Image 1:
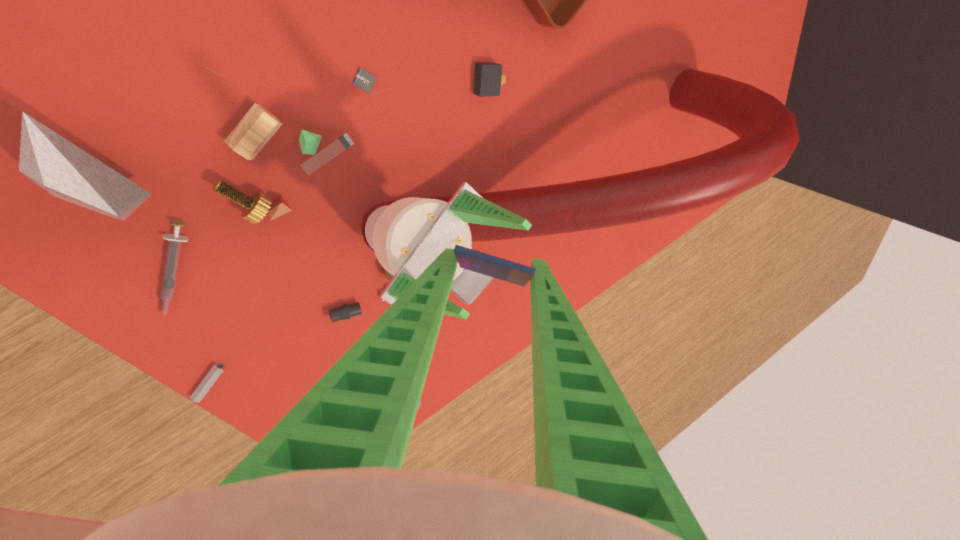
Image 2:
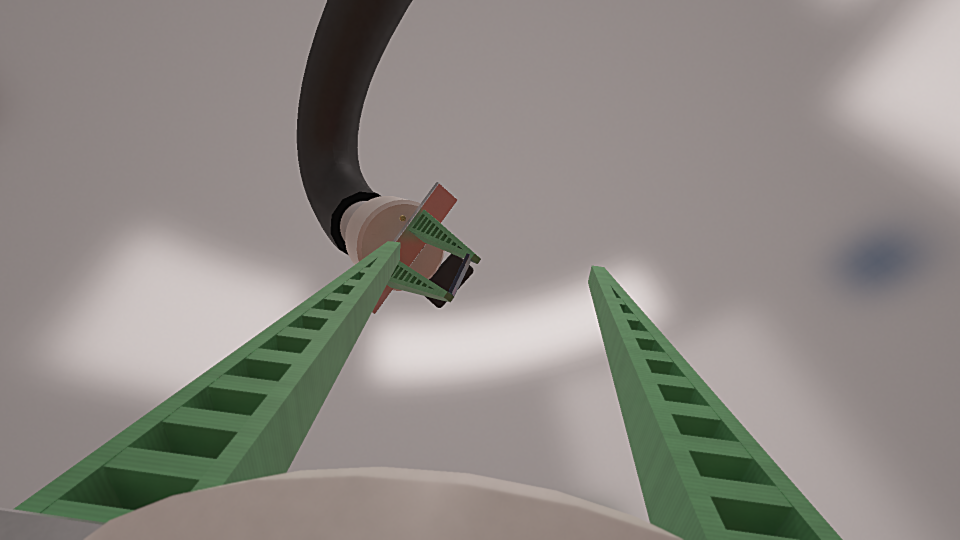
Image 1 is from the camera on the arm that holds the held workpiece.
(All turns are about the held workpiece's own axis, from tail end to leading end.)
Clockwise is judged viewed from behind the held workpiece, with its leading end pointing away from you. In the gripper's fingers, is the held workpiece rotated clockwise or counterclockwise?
clockwise
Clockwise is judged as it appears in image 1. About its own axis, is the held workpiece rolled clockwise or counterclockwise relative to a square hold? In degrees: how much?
10° clockwise
